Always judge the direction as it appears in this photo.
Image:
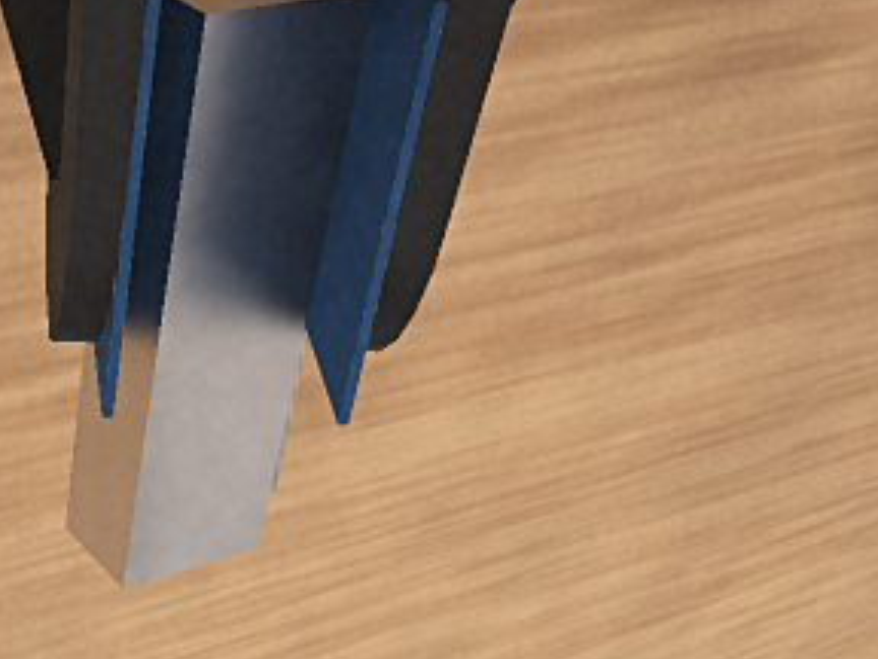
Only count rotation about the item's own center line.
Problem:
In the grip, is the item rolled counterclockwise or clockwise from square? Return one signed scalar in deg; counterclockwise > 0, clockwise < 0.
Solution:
28
